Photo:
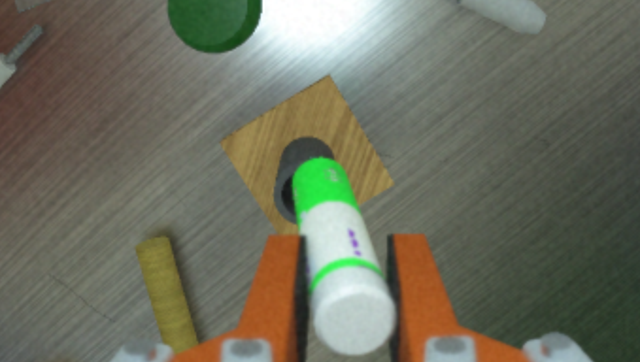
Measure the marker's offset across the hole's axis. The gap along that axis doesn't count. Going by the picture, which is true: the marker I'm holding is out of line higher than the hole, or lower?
higher
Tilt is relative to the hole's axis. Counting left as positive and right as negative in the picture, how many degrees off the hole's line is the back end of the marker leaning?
-4.4°
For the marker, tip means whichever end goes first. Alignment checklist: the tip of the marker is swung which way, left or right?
left
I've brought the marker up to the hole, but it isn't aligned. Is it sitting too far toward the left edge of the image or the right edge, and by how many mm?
The right edge, 2.6 mm
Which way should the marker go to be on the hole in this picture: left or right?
left
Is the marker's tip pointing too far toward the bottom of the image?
No
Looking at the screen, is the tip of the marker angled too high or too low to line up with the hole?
Too high
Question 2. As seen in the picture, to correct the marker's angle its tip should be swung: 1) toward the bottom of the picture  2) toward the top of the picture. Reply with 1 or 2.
1
